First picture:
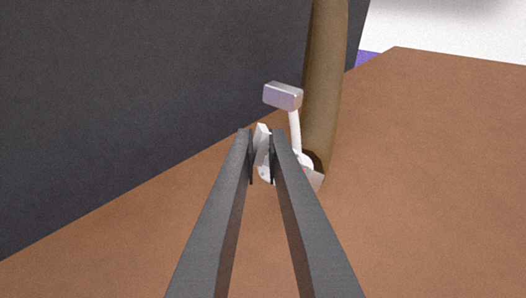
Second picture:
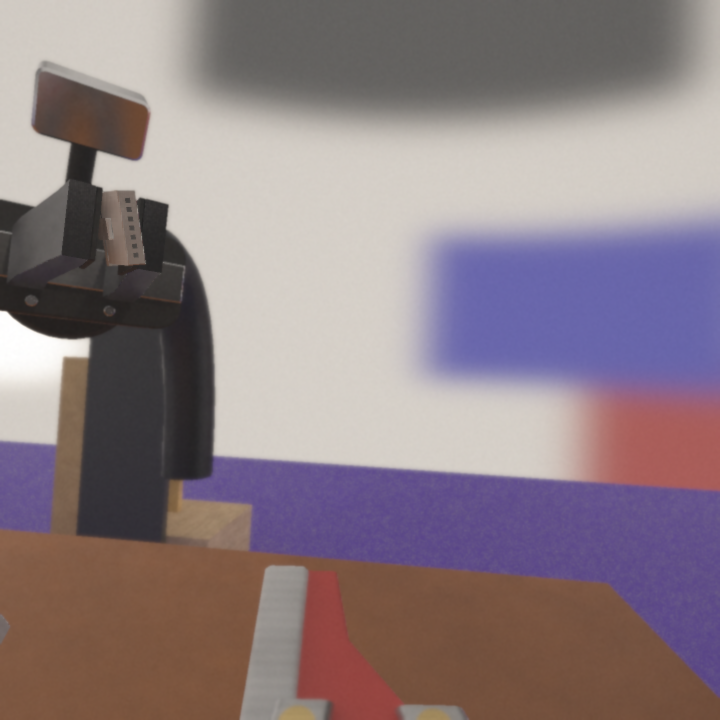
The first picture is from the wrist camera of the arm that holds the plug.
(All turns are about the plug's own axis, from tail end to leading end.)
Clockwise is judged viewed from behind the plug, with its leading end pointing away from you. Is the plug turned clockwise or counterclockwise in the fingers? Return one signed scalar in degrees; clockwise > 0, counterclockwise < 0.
16

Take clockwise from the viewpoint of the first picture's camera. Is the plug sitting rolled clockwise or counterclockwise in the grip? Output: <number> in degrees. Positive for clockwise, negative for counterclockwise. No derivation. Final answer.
16

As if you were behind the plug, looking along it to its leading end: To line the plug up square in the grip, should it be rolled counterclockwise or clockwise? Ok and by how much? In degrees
16° counterclockwise

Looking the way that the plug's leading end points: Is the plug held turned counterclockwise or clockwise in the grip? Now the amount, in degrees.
16° clockwise
